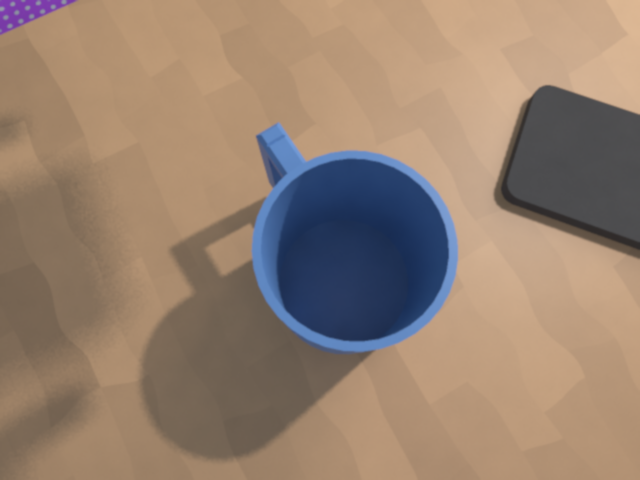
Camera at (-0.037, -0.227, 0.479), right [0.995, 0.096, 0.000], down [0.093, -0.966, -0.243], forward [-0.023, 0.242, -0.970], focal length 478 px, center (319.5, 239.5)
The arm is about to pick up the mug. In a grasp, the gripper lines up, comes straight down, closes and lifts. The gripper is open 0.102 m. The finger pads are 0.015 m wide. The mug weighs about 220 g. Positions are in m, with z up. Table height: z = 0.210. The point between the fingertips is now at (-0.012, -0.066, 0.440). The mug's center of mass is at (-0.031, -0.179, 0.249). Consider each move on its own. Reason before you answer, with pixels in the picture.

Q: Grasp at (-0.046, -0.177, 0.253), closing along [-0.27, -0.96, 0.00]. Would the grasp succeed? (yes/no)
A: Open fingertips: (269, 353) and (346, 161)
Their height above the table: 0.043 m
Way in: clear.
The fingers overlap it by 0.048 m from their tips.
Width at the pads: 0.074 m
Once gripped, the pads press on it about 15° from head-on.
Weight: about 220 g
Center of mass: (340, 260), 0.016 m horizontally from the middle of where it's gripped
The pads can hold that.
Answer: yes

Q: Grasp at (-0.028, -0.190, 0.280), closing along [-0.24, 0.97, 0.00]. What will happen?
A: Open fingertips: (330, 162) and (368, 398)
Their height above the table: 0.070 m
Way in: clear.
The fingers overlap it by 0.021 m from their tips.
Width at the pads: 0.078 m
Once gripped, the pads press on it head-on.
Weight: about 220 g
Center of mass: (340, 260), 0.009 m horizontally from the middle of where it's gripped
The pads can hold that.
Answer: It's held firmly, and lifts cleanly.
